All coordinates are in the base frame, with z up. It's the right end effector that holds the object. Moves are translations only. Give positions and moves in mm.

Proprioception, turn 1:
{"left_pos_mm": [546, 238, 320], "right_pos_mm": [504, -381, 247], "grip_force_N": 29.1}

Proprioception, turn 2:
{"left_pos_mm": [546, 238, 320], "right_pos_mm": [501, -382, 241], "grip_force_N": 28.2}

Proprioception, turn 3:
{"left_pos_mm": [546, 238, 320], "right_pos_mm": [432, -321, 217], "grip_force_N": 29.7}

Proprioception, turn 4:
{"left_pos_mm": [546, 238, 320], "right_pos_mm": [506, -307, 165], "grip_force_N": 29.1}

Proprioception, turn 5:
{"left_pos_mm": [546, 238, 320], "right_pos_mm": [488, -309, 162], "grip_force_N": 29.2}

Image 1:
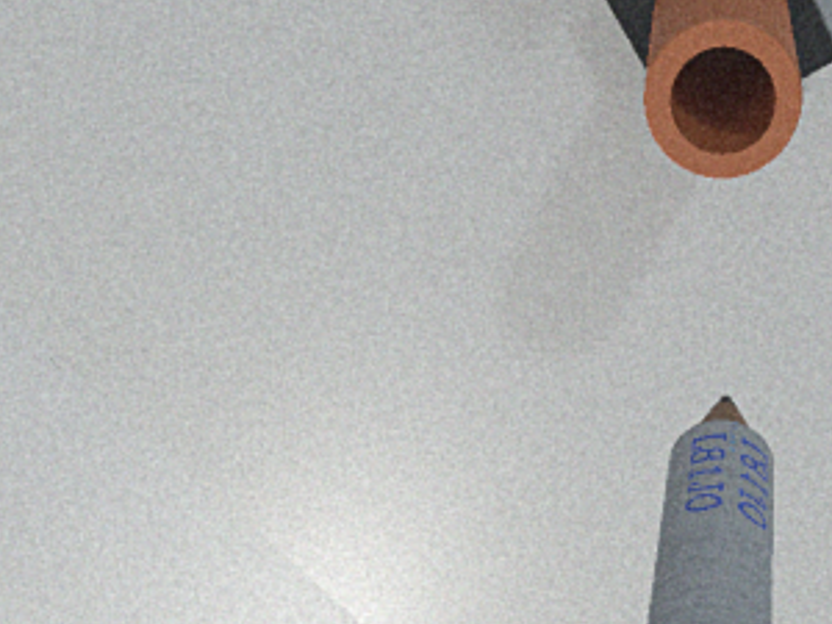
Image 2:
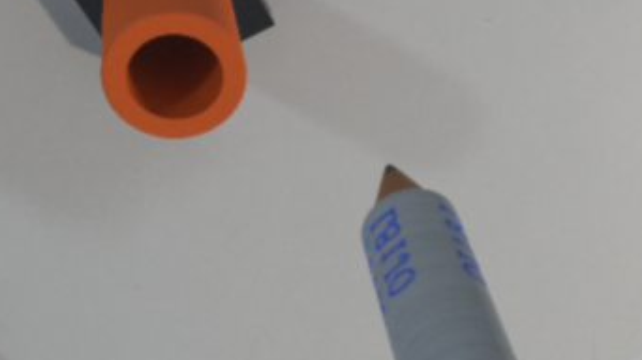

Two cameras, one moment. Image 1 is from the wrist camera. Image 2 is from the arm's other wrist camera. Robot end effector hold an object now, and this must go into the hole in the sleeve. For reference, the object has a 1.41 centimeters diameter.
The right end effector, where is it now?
[488, -309, 162]

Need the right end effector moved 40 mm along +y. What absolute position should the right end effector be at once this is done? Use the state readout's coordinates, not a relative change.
[488, -269, 162]

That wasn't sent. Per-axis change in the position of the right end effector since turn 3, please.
[56, 12, -55]
